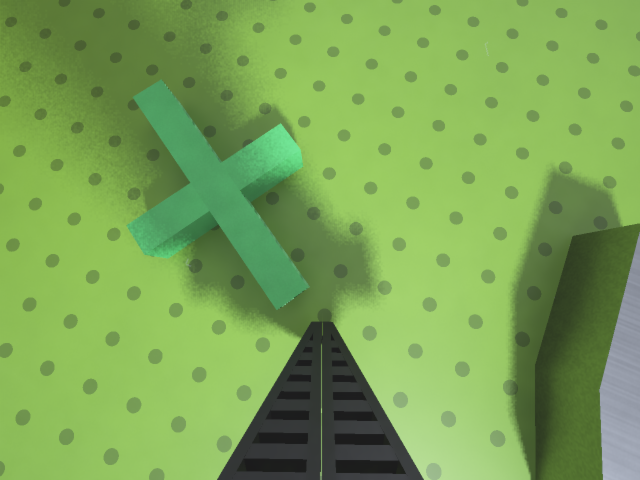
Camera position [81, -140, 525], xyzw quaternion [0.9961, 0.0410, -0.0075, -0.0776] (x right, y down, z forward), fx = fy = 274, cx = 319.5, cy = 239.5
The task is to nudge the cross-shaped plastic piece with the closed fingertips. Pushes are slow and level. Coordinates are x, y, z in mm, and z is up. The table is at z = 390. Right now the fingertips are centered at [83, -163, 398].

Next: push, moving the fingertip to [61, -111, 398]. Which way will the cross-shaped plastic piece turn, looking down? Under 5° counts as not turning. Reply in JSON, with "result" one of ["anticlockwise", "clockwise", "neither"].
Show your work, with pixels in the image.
The push goes from [322, 336] to [286, 219].
In the image, it goes mostly up.
The center of mass is at [222, 193].
The push's line passes right of the center of mass.
Pushing up, right of the center of mass, turns it counterclockwise.
Answer: {"result": "anticlockwise"}

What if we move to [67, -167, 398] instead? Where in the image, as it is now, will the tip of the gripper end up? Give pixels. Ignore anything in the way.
[287, 341]

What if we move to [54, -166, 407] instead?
[252, 342]

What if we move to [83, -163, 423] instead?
[321, 350]
